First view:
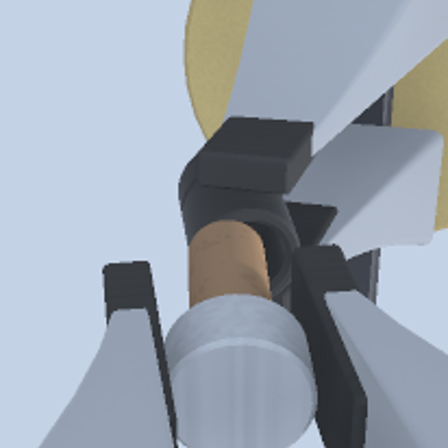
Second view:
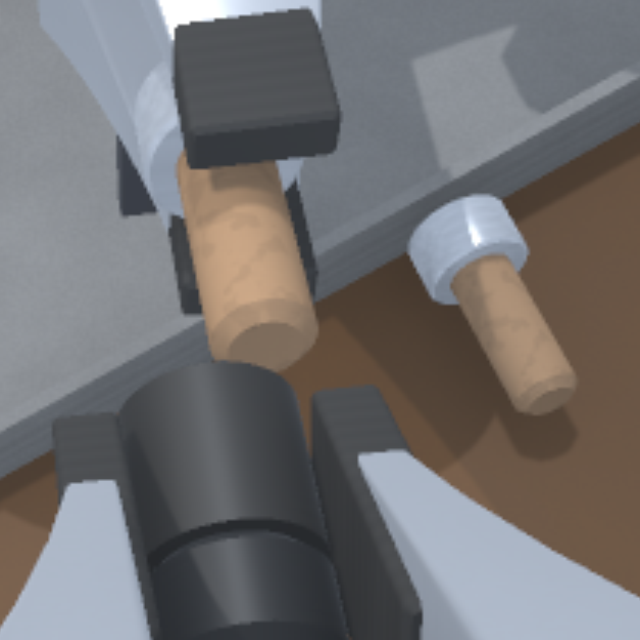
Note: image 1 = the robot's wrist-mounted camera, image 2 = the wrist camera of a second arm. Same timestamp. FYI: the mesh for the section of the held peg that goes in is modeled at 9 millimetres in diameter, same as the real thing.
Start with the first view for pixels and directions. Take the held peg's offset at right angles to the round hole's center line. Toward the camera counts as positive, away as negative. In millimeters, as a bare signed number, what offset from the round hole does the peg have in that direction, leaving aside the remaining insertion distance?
7

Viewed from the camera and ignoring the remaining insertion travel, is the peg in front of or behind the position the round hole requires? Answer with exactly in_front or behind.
in_front

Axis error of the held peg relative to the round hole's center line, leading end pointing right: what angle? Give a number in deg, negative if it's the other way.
4

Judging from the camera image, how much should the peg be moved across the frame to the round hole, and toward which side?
2 mm toward the right

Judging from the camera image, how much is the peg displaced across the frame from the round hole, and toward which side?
2 mm toward the left
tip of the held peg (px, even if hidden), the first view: [225, 249]
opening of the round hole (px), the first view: [246, 259]
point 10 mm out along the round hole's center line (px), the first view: [256, 297]
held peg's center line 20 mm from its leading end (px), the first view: [232, 336]
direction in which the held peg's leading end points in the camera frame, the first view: [0.11, -0.56, 0.82]
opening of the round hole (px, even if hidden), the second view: [205, 415]
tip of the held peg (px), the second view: [266, 349]
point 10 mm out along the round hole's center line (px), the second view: [188, 317]
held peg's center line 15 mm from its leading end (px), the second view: [238, 226]
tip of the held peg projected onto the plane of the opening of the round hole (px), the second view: [283, 434]
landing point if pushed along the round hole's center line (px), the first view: [217, 217]

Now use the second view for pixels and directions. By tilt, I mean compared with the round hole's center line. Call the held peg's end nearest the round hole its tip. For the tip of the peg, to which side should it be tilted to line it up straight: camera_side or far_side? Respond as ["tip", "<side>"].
["tip", "far_side"]

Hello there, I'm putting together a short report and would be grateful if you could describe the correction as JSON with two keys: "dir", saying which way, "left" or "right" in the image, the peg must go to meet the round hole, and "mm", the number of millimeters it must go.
{"dir": "left", "mm": 6}

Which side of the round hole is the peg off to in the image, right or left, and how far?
Right, 6 mm
